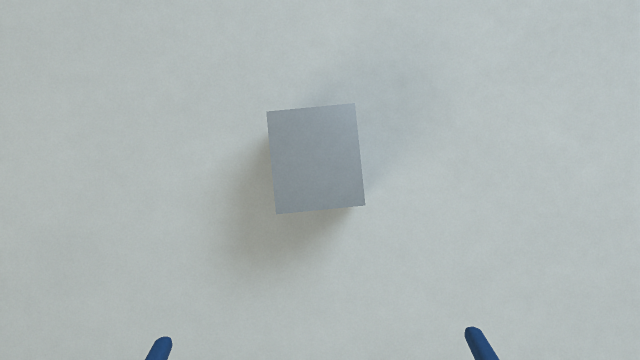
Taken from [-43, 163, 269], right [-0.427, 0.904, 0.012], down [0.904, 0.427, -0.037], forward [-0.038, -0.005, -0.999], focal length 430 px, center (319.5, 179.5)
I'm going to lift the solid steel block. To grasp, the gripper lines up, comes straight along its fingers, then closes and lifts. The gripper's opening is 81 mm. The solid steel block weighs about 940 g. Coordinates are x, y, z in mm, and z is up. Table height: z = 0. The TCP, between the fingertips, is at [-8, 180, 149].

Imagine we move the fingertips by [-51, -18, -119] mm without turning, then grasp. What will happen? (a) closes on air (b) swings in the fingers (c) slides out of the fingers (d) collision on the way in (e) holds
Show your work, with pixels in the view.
Open fingertips: [254, 172] and [399, 168]
Their height above the table: 29 mm
Way in: clear.
The fingers overlap it by 23 mm from their tips.
Width at the pads: 46 mm
Once gripped, the pads press on it about 5° from head-on.
Weight: about 940 g
Center of mass: [315, 162]
The pads can hold that.
Answer: e
